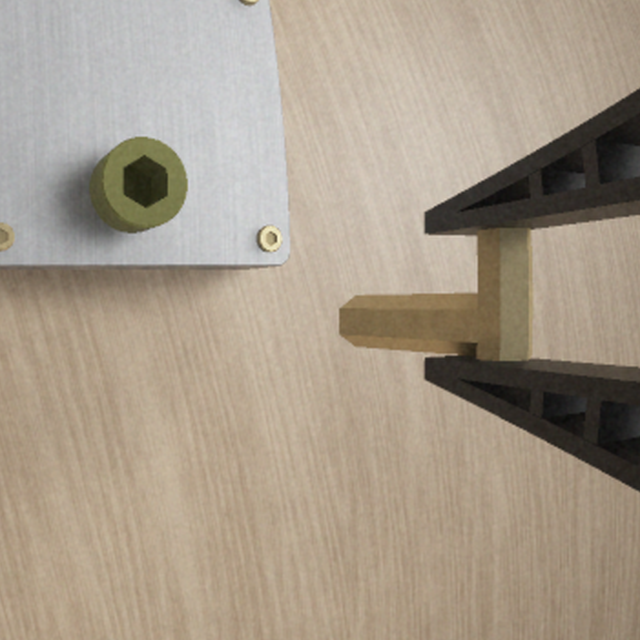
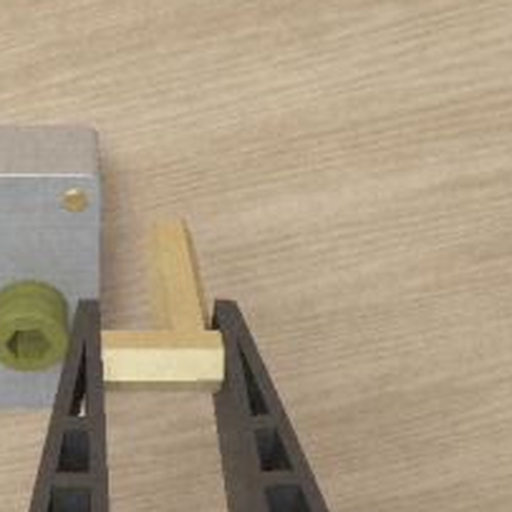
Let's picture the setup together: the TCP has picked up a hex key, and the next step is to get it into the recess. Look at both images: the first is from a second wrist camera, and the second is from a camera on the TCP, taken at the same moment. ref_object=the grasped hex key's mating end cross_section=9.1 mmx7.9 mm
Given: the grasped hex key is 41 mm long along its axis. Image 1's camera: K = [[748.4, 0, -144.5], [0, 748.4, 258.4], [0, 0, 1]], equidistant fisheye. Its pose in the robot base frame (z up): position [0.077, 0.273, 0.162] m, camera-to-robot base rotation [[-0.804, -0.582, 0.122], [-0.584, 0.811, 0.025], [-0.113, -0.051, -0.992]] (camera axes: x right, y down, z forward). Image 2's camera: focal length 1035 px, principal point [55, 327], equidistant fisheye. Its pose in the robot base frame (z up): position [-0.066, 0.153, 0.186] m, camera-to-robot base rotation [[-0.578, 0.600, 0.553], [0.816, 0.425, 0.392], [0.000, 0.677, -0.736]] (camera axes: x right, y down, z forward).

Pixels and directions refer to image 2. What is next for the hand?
Swing the hex key's rear end 7 degrees away from the camera, pivoting on its tip. Shift the hex key 27 mm left and 36 mm away from the camera. Then push it straight in.
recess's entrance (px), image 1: [145, 181]
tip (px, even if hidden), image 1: [353, 320]
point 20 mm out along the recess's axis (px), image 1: [178, 162]
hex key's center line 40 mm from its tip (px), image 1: [521, 325]
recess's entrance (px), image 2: [28, 344]
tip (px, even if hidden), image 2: [166, 235]
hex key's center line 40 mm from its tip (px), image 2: [190, 373]
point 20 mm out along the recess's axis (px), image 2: [26, 416]
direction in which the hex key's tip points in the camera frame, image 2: [0.00, -0.58, 0.82]
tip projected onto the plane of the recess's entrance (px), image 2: [161, 199]
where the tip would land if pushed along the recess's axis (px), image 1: [325, 319]
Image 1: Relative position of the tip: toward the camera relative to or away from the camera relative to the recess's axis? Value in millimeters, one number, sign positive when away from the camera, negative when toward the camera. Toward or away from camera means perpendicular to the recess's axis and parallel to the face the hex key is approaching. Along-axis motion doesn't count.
+33
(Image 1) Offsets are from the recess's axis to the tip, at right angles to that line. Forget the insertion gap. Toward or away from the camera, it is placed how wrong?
Too far away from the camera
